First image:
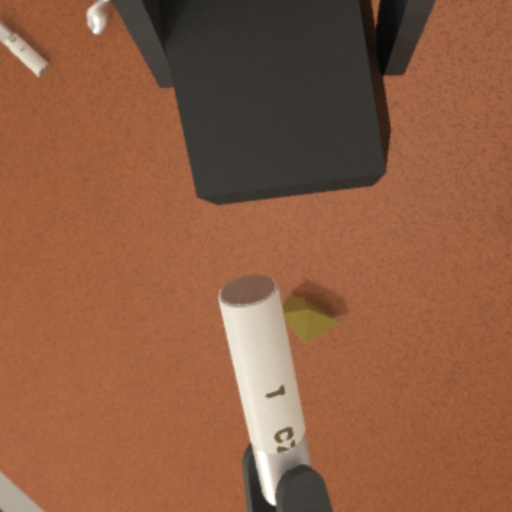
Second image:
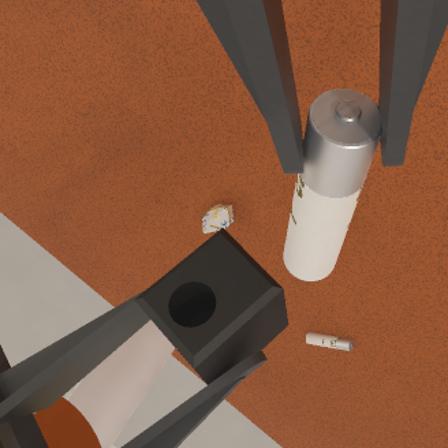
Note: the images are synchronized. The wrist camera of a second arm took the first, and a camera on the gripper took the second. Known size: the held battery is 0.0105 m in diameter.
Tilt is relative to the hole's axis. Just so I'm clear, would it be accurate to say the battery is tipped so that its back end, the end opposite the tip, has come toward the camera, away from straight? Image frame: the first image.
No
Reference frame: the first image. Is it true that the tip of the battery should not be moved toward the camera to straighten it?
Yes
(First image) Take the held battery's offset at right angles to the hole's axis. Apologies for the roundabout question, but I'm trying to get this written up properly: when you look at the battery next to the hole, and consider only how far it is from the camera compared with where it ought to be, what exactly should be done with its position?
Move it closer to the camera
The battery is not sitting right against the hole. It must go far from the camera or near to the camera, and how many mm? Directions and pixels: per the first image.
Near to the camera, by 25 mm.
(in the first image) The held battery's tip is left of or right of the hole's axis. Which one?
left
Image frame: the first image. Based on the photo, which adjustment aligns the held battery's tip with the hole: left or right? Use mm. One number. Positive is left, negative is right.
-11
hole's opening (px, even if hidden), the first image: x=304, y=179
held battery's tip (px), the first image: x=247, y=289
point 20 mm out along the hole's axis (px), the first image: x=329, y=323
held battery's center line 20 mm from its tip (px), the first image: x=267, y=383
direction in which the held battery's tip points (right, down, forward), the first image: [-0.17, -0.94, -0.31]
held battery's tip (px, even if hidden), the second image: x=309, y=257
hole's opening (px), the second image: x=192, y=304
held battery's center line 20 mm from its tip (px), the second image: x=323, y=206
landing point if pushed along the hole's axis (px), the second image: x=310, y=295
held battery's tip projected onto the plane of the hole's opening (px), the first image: x=221, y=160
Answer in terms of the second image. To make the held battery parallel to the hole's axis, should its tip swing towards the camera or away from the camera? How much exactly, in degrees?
1 degree away
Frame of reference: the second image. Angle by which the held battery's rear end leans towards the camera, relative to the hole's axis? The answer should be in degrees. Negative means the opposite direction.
-1
